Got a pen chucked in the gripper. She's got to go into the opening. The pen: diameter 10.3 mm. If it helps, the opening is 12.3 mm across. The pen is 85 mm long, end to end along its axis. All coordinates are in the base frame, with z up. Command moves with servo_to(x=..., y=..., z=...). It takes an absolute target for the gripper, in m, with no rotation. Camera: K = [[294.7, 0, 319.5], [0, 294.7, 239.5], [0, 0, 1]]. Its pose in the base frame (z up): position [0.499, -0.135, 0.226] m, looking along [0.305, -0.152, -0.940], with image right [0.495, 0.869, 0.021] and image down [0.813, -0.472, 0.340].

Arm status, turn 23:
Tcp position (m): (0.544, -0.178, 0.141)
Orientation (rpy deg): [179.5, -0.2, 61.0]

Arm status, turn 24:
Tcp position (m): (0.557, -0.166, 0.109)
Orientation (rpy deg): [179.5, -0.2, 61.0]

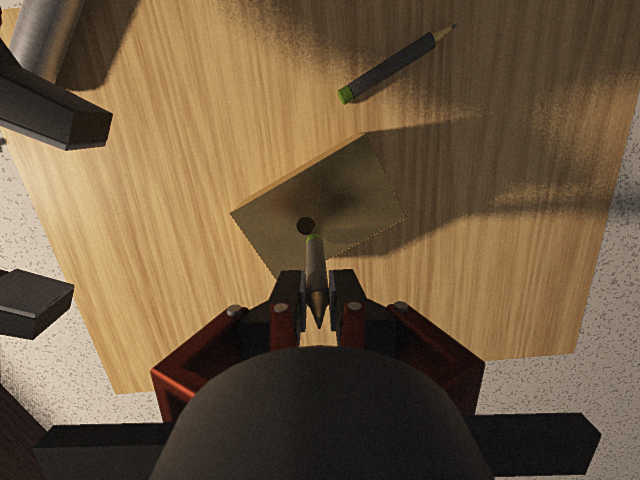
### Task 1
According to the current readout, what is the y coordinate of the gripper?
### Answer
-0.166 m

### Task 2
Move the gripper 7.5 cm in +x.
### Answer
servo_to(x=0.632, y=-0.166, z=0.109)

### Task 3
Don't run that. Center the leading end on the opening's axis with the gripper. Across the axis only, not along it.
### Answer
servo_to(x=0.547, y=-0.167, z=0.109)

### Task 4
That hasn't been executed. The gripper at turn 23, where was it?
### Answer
(0.544, -0.178, 0.141)
